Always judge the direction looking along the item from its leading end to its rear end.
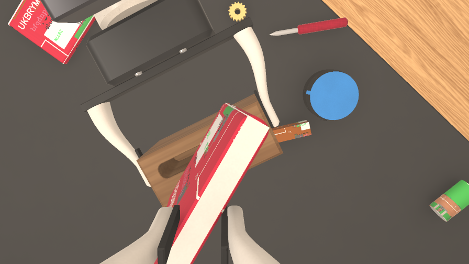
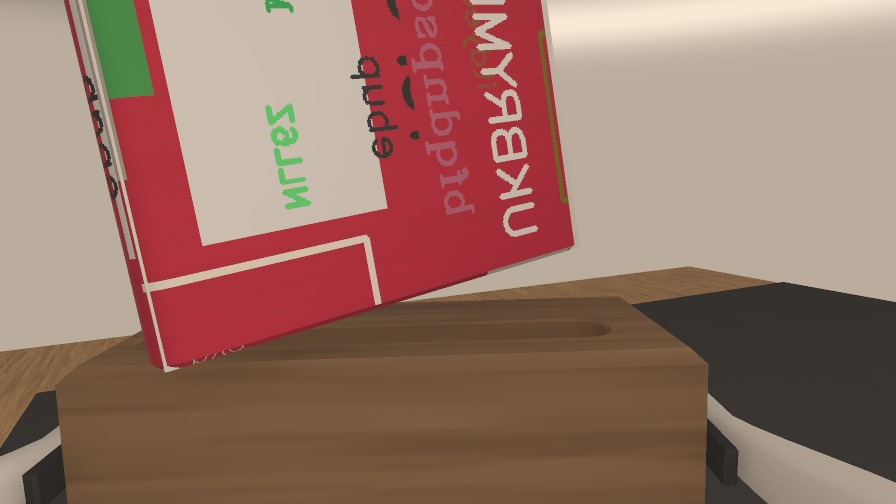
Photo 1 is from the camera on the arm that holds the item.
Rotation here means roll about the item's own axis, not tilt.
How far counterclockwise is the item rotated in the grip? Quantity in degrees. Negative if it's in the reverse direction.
30
